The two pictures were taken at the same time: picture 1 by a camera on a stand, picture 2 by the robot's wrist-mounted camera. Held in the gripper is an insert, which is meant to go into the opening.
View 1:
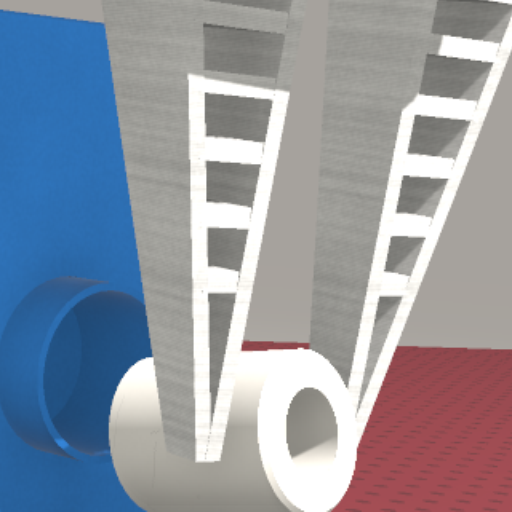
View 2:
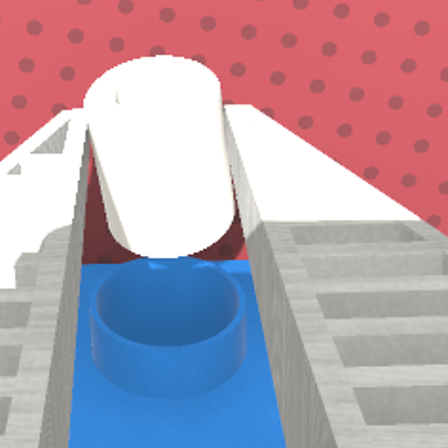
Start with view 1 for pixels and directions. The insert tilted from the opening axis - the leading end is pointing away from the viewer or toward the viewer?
Toward
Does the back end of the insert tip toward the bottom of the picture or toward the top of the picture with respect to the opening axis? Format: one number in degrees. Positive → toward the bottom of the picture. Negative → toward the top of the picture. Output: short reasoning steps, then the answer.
Leading end at (159, 435)
20 mm back along its center line: (265, 433)
If it were straight, that would be at (255, 457)
The difference has a component of 25.4 px toward the top of the picture
At about 6.8 px/mm, that's 25.4 / 6.8 = 3.7 mm
Its back end leans asin(3.7 / 20) = 11° that way, so its leading end points toward the bottom of the picture
Final answer: -11
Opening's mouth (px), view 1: (106, 372)
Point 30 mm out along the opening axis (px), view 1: (242, 400)
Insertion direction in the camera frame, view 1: [-0.58, -0.01, 0.82]
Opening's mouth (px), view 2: (167, 299)
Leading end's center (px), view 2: (170, 212)
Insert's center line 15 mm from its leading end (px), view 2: (160, 150)
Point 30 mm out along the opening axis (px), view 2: (164, 159)
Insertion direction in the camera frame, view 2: [0.03, 0.93, 0.35]
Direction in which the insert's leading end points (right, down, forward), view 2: [0.14, 0.85, 0.50]
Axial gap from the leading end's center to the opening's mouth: 14.3 mm
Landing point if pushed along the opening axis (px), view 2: (172, 275)
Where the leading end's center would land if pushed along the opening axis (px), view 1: (97, 420)
